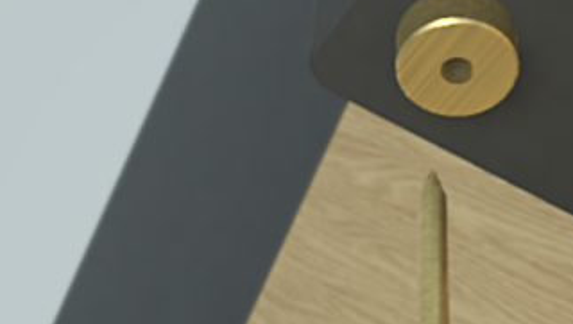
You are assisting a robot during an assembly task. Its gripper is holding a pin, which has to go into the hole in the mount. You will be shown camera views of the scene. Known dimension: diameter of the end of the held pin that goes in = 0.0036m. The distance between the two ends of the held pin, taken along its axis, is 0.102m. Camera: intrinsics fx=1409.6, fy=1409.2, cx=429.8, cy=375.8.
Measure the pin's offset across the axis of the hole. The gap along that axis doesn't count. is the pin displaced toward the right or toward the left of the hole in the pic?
toward the left
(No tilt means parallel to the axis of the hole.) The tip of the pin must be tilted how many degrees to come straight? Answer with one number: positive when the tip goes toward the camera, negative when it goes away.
+2°
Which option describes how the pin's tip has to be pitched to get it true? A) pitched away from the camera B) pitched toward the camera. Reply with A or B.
B
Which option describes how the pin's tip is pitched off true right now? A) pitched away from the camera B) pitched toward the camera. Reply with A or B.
A
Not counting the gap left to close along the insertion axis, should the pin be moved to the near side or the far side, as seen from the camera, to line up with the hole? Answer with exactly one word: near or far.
far
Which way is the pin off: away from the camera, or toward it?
toward
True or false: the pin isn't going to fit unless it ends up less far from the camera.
False
